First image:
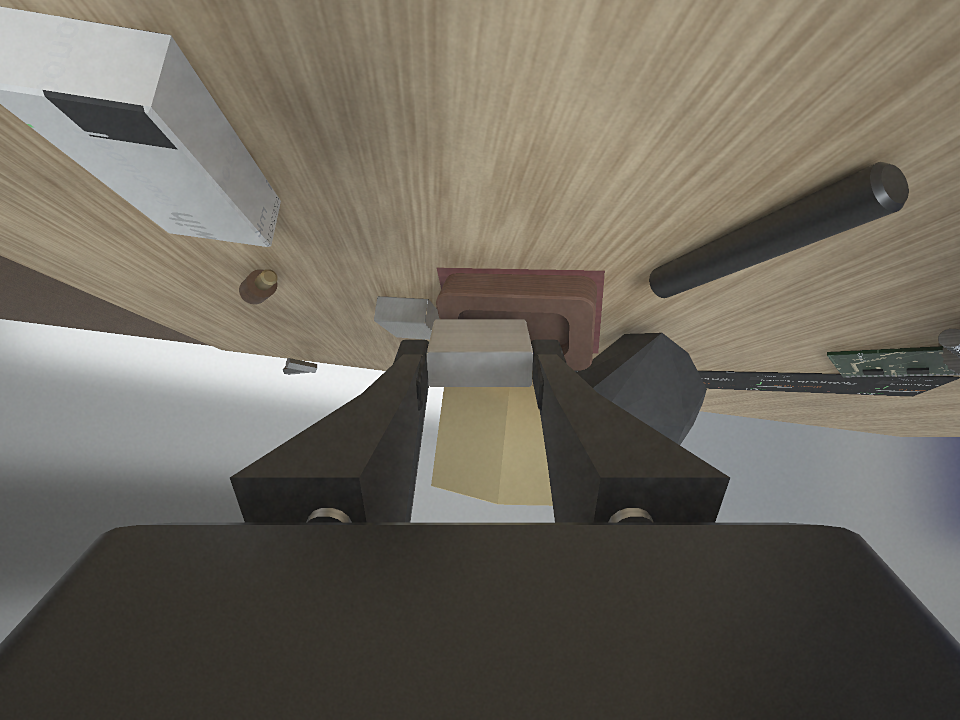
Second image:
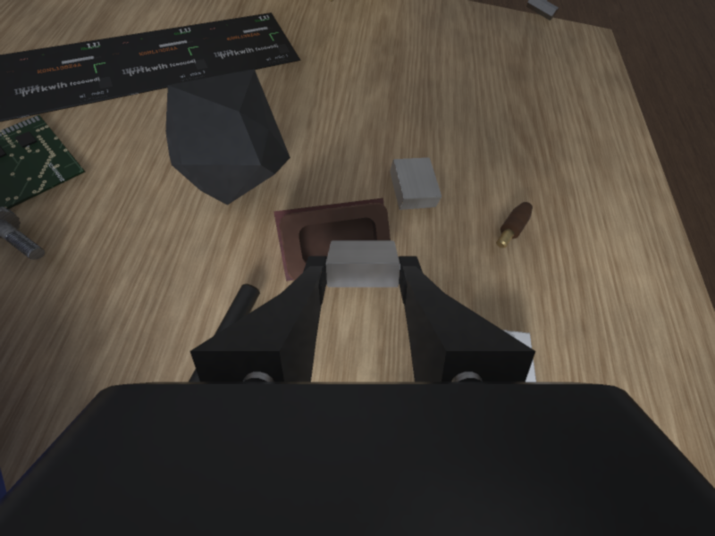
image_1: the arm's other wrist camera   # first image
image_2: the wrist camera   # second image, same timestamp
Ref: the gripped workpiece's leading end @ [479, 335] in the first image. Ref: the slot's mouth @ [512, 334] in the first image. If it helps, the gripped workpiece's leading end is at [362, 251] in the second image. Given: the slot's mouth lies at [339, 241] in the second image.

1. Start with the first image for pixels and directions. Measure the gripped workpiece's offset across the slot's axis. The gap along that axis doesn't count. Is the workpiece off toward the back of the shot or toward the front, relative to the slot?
Toward the front
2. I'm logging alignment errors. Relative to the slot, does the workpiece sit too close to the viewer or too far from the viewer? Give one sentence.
It sits too close to the viewer.
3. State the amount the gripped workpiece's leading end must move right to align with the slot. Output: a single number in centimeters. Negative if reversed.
+0.95
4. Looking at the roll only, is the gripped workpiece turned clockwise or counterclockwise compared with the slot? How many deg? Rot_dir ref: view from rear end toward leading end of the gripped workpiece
clockwise, 5°
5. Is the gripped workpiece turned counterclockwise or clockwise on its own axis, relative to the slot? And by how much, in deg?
clockwise, 5°
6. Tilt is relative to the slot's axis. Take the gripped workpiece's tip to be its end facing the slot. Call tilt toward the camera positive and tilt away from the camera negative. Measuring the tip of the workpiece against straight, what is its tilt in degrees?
-19°
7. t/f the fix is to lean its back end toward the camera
false
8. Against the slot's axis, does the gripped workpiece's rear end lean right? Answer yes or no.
yes
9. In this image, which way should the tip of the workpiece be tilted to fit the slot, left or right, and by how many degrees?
Right, 9 degrees
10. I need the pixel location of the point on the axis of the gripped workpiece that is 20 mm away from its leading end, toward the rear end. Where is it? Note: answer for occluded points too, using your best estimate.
[479, 367]
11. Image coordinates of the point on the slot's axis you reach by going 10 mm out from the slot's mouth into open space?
[507, 355]
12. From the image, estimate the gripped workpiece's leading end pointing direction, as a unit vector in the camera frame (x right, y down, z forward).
[0.00, -0.47, 0.88]
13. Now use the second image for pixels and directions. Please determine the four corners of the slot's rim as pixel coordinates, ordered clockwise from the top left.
[297, 226], [374, 216], [379, 255], [303, 267]
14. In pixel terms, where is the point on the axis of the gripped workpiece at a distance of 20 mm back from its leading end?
[362, 274]
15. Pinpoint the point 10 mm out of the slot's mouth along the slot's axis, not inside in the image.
[343, 243]
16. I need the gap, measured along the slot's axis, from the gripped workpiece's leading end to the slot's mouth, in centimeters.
0.72 cm
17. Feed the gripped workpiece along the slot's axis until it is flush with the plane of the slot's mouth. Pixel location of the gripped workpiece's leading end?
[359, 249]
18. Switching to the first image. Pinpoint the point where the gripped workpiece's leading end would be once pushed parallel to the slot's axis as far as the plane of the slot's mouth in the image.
[485, 320]
